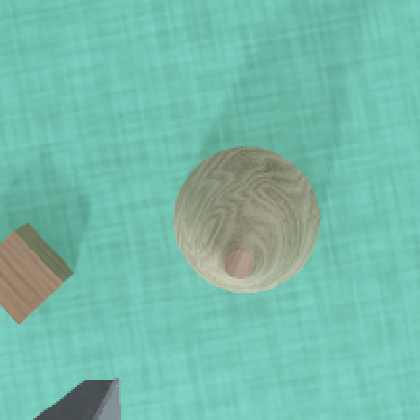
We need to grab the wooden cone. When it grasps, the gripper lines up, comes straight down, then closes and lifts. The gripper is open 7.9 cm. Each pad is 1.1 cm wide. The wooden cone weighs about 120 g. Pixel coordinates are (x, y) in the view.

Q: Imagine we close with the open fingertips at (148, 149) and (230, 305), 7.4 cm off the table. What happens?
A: A finger catches its edge, and pushes it aside.
